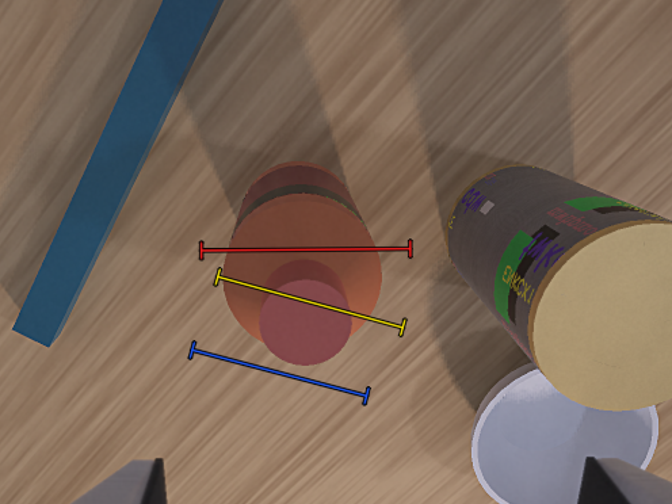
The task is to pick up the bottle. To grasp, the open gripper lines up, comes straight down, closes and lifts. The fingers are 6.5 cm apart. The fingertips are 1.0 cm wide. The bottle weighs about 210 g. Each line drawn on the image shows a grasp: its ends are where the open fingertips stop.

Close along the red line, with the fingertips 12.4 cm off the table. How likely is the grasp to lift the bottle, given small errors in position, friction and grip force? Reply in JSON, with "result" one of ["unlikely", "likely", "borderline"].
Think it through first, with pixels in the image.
Open fingertips: [201, 250] and [410, 248]
Way in: clear.
The fingers overlap it by 1.2 cm from their tips.
They only catch its edge, so the first finger pushes it aside.
Answer: {"result": "unlikely"}
